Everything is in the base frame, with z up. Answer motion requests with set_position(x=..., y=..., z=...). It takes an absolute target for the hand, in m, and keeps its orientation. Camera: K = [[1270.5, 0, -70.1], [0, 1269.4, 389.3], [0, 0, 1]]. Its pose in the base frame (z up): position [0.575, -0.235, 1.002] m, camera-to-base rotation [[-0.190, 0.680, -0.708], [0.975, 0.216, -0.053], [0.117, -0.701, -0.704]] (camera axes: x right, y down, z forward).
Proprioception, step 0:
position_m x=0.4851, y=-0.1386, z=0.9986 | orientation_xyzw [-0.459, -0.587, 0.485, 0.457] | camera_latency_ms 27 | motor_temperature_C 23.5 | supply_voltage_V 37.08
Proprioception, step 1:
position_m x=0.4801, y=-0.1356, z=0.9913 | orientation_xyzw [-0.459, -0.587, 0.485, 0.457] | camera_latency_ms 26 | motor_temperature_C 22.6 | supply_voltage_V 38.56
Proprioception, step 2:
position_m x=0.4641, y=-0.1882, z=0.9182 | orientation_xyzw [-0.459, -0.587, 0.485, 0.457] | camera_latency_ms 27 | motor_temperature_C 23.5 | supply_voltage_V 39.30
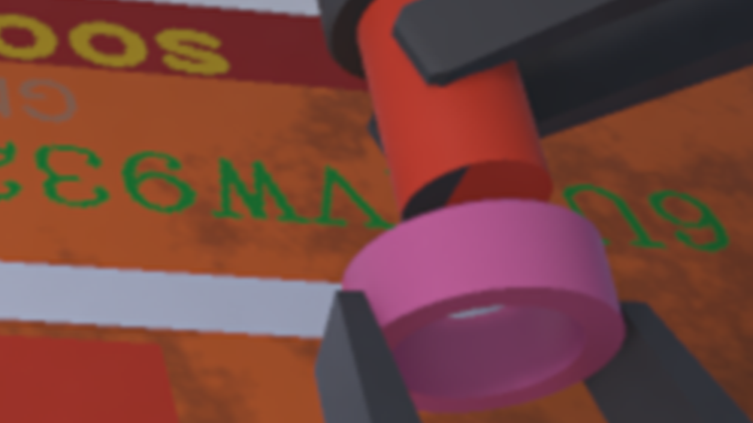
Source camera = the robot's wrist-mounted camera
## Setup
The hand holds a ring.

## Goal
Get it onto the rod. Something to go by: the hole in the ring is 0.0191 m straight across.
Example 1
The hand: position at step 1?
x=0.4801, y=-0.1356, z=0.9913
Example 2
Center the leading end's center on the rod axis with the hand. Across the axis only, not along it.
set_position(x=0.4621, y=-0.1835, z=0.9153)
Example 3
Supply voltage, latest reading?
39.30 V
